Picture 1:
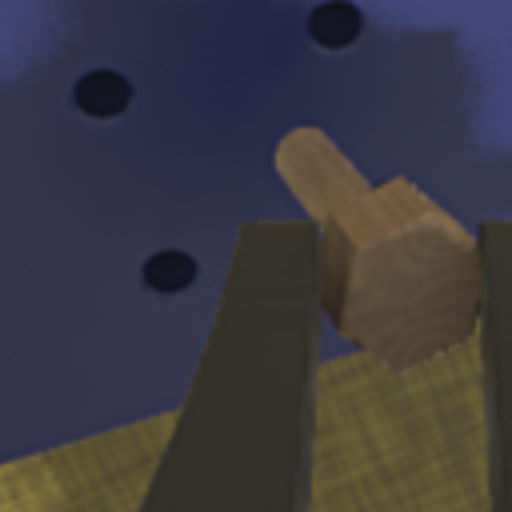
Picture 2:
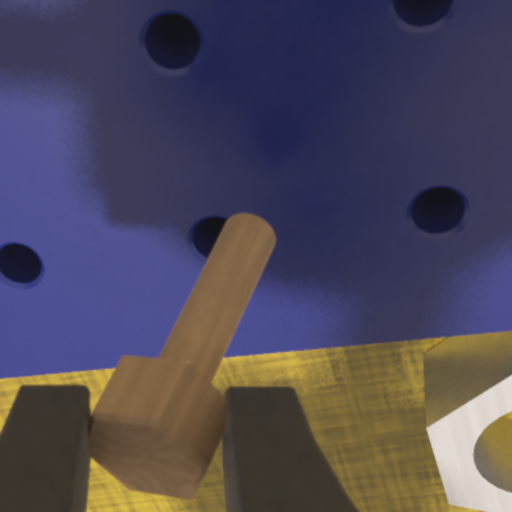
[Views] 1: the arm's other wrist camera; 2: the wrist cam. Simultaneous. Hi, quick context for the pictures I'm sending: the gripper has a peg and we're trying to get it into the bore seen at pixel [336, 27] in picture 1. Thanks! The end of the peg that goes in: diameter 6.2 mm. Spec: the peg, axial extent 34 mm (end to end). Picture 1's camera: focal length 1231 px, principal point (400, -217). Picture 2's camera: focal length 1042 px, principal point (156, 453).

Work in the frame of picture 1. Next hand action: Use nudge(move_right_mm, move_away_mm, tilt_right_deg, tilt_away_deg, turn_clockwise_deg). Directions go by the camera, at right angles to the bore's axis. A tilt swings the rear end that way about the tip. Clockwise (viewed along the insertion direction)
nudge(6.0, -8.0, -14, 11, 0)
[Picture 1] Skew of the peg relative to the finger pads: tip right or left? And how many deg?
21 deg left
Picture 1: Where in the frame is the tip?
(303, 155)
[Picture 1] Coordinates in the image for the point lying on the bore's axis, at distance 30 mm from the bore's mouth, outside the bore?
(369, 181)
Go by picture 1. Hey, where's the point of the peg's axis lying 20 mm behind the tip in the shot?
(364, 230)
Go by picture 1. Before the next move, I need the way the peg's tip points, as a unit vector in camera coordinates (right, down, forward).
[-0.36, -0.07, 0.93]
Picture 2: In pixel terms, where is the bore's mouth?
(216, 241)
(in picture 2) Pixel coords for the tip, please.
(250, 234)
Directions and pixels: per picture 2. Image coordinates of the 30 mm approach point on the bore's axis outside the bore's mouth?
(184, 385)
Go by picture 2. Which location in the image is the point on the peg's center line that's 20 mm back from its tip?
(189, 360)
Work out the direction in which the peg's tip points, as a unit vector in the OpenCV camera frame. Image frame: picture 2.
[0.37, -0.77, 0.52]
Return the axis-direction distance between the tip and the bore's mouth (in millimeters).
12
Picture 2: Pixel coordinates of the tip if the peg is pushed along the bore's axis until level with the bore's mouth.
(259, 183)
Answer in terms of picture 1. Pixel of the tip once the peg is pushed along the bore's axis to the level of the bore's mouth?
(295, 96)
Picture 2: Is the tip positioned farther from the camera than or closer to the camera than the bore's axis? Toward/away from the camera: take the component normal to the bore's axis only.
closer
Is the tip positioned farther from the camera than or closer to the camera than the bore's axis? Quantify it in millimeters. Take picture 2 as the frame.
9 mm closer
